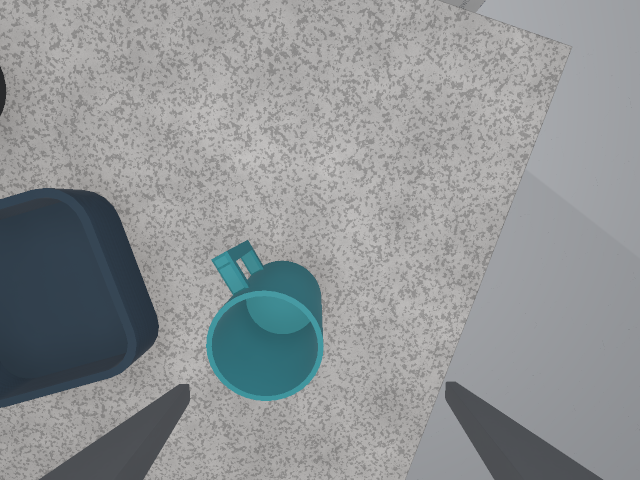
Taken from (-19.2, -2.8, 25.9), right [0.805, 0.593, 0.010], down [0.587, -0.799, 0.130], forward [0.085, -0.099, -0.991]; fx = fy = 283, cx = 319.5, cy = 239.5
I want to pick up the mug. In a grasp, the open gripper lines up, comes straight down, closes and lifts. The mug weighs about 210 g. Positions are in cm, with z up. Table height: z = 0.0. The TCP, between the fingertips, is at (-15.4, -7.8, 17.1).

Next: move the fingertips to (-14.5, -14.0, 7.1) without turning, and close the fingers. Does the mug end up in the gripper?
No.
